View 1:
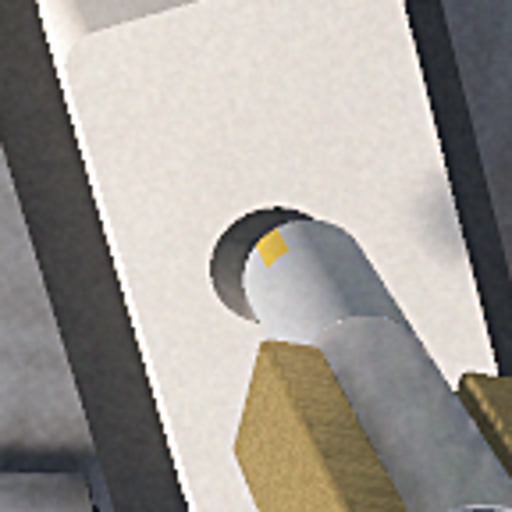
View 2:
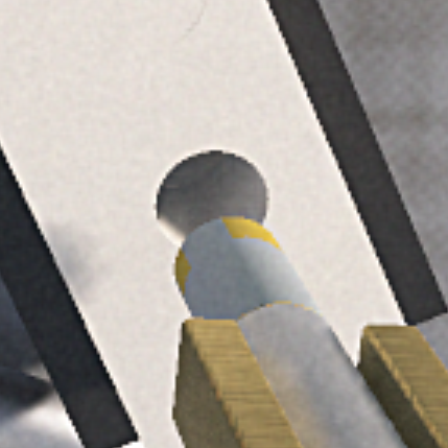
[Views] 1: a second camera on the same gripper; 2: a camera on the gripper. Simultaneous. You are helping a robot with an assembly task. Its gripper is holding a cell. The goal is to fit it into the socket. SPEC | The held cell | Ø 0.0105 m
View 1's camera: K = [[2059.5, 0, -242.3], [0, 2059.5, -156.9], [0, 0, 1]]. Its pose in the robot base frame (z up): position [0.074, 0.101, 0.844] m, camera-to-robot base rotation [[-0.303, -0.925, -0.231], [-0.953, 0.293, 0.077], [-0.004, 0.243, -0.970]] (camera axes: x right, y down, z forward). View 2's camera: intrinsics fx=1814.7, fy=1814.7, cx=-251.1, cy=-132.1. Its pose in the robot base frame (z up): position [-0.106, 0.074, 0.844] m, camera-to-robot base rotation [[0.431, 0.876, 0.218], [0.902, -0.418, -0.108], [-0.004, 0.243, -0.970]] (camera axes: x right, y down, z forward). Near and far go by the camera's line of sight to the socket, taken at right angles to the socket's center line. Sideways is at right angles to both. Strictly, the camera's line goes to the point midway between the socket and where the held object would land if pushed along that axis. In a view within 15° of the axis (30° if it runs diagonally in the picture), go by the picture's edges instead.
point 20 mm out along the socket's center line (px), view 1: (333, 376)
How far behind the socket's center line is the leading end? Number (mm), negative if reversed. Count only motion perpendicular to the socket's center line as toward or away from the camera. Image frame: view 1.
-2.2
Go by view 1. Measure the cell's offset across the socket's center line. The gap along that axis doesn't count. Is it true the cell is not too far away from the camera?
Yes
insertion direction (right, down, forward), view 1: [0.00, -0.24, 0.97]
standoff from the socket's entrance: 7.8 mm
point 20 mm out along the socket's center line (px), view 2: (266, 297)
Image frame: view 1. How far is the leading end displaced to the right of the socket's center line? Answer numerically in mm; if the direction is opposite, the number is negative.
2.0
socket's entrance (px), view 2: (212, 203)
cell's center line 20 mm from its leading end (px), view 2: (286, 371)
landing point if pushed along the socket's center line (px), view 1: (282, 235)
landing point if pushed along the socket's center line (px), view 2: (208, 230)
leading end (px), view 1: (304, 274)
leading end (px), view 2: (227, 265)
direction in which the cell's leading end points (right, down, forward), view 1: [0.00, -0.24, 0.97]
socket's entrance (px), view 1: (273, 265)
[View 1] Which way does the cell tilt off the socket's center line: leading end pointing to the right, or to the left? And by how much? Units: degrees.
0.0 degrees
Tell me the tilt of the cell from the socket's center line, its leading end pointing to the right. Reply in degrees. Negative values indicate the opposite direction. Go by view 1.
0.0
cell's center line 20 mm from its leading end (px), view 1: (371, 392)
